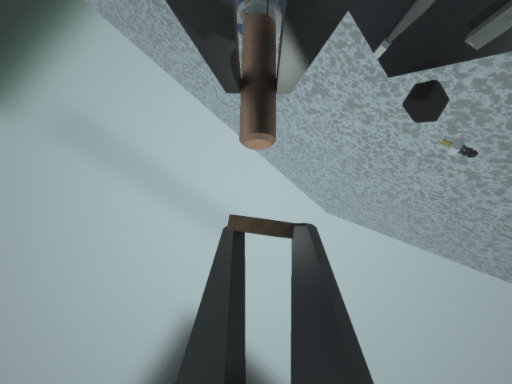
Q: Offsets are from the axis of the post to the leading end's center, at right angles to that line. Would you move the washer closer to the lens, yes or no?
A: Yes

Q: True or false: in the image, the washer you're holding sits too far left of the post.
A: False

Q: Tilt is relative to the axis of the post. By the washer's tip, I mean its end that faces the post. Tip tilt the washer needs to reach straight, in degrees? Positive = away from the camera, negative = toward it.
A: +5°

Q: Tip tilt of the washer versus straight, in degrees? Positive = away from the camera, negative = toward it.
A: -5°

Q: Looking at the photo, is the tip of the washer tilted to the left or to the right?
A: To the right.

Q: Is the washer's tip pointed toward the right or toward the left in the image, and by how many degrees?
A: Toward the right, 7°

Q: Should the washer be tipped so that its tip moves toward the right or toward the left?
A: Its tip should move toward the left.
